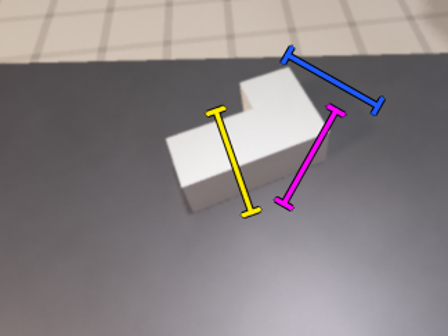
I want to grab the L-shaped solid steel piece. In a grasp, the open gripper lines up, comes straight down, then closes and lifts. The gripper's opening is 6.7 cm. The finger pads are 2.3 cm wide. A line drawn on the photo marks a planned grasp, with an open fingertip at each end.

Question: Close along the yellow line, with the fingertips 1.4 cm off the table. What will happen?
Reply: It's held firmly, and lifts cleanly.
